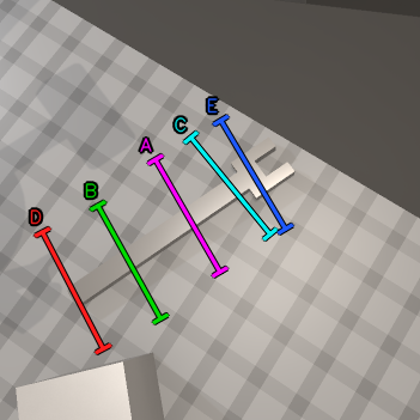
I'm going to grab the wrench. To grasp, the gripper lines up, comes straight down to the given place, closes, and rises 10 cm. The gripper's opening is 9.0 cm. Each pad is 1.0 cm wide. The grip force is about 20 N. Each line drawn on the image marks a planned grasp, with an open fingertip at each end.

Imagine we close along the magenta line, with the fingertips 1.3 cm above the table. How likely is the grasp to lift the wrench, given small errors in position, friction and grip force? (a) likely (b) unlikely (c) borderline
b
